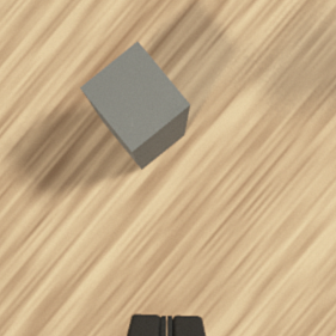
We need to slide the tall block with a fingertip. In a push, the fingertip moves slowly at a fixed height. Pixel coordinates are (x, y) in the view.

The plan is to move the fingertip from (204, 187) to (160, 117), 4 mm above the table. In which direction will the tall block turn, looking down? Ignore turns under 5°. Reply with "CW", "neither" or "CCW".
CCW
